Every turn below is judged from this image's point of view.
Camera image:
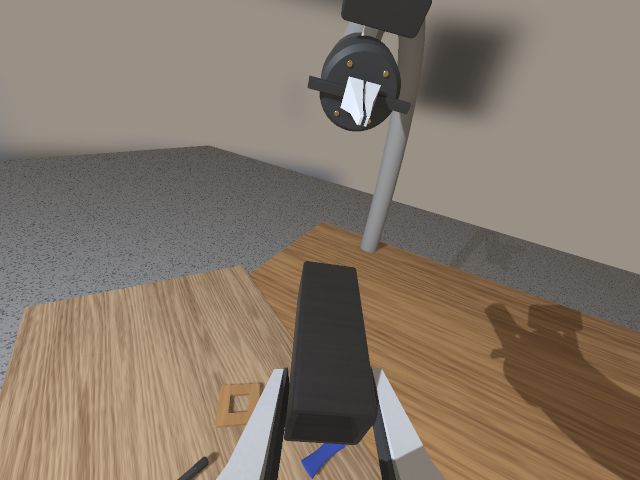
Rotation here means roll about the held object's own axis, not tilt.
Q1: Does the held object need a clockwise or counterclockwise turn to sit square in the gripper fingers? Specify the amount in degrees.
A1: 11° counterclockwise
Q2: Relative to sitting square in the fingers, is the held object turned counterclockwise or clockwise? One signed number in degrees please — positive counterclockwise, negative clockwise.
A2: -11
